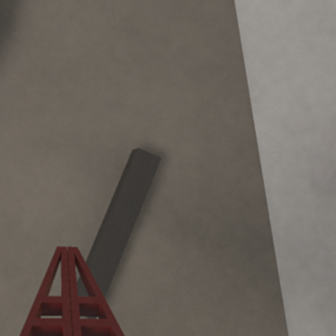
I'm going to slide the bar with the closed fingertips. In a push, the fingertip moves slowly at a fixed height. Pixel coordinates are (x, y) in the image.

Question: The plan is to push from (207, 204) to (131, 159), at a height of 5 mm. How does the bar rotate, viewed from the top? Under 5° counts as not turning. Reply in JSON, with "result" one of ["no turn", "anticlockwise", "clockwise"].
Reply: {"result": "anticlockwise"}
